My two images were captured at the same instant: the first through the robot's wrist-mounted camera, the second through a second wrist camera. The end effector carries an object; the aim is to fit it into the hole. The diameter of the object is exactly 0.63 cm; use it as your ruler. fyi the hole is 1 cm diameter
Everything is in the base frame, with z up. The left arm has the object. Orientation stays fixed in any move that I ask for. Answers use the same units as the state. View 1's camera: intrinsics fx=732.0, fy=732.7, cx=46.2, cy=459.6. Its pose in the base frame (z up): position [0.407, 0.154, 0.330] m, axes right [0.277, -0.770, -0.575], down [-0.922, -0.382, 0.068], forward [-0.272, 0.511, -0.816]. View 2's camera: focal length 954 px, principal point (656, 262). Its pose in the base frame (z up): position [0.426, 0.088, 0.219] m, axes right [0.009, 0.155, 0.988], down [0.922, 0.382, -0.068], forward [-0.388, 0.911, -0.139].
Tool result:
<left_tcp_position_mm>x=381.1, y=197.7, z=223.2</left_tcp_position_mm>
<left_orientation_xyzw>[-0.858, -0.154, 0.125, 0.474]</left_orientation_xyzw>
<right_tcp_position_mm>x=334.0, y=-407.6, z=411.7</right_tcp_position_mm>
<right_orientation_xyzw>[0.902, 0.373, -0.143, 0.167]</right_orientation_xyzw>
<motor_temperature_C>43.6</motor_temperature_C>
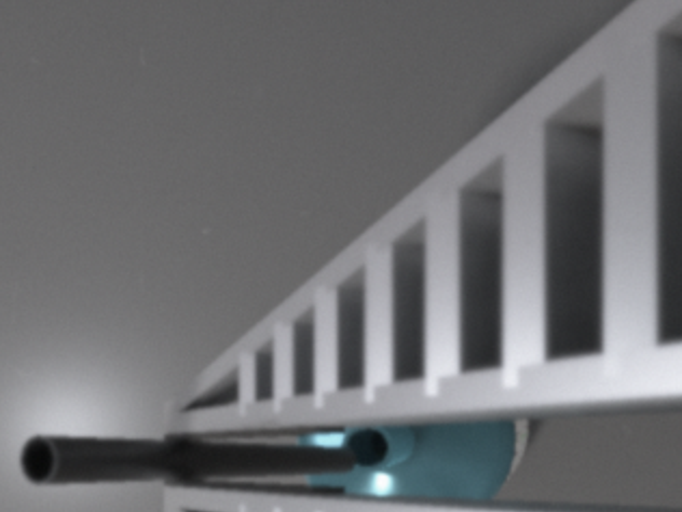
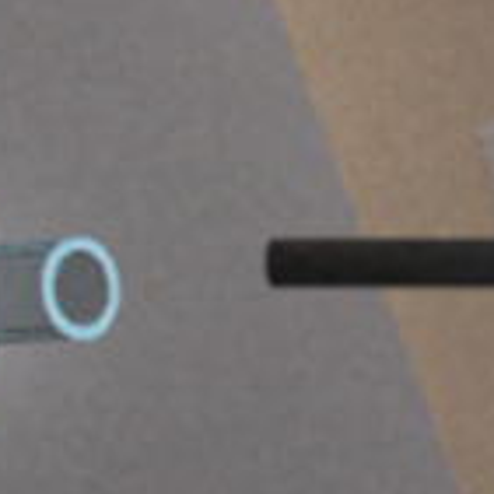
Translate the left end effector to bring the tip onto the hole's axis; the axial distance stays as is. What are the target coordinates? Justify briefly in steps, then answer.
Now at x=381.1, y=197.7, z=223.2
Move by x=1.3, y=0.6, z=0.0
x: 381.1 + 1.3 = 382.4
y: 197.7 + 0.6 = 198.3
z: 223.2 + 0.0 = 223.2
Final answer: x=382.4, y=198.3, z=223.2

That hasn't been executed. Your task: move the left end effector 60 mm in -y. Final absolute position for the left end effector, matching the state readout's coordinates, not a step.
x=381.1, y=137.7, z=223.2
